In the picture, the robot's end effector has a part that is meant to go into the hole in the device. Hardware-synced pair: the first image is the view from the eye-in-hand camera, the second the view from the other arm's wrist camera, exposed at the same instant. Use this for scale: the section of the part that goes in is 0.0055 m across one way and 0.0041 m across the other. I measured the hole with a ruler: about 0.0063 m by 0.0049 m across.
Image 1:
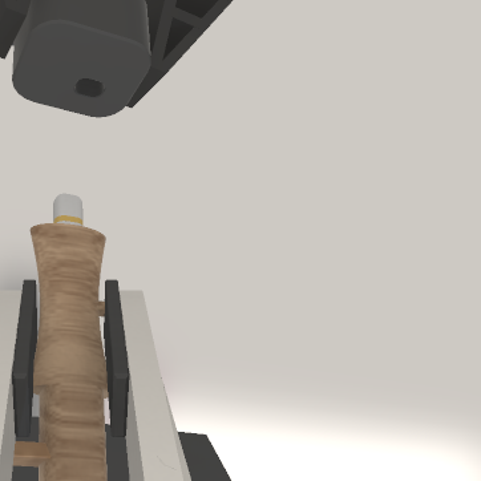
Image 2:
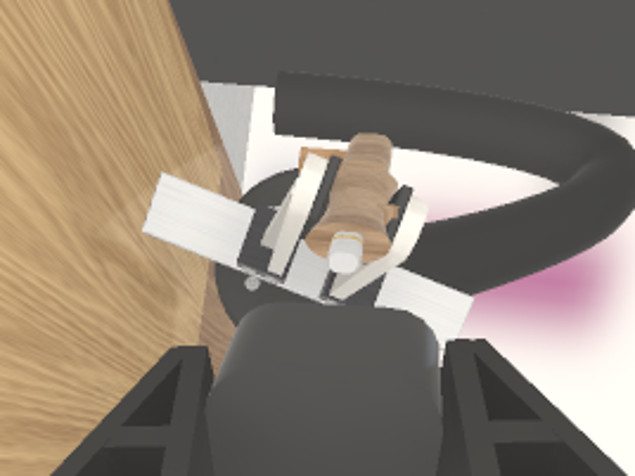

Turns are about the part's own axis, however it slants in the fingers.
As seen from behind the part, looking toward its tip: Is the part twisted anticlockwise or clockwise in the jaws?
Clockwise

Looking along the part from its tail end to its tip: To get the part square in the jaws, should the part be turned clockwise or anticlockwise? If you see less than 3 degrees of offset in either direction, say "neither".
Anticlockwise
